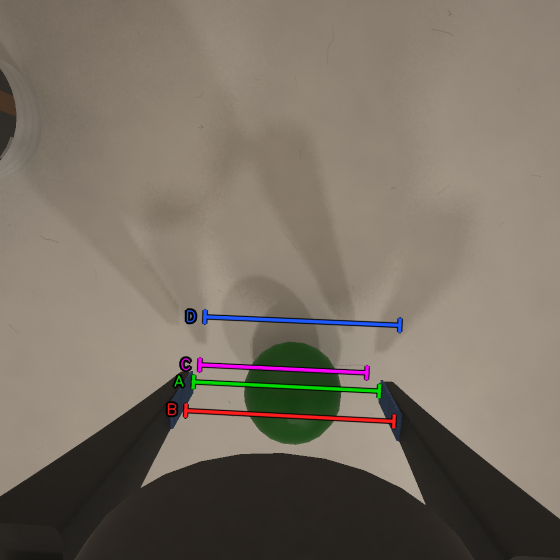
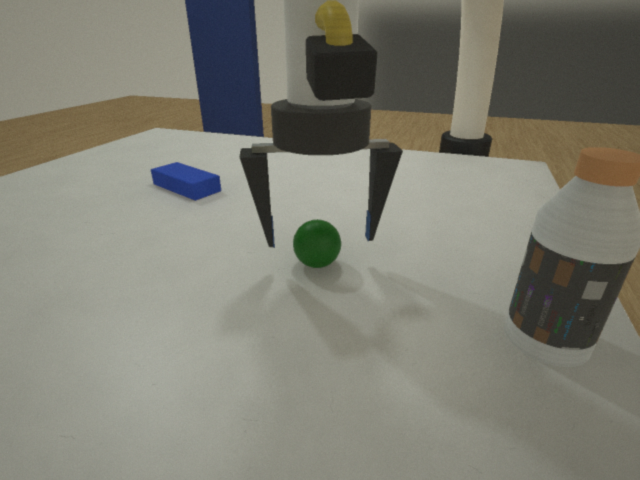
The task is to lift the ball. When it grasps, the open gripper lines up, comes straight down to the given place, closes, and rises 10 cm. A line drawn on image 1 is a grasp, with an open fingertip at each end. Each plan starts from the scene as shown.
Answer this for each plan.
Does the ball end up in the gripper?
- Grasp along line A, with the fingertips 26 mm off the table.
Yes
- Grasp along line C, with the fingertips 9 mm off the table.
Yes
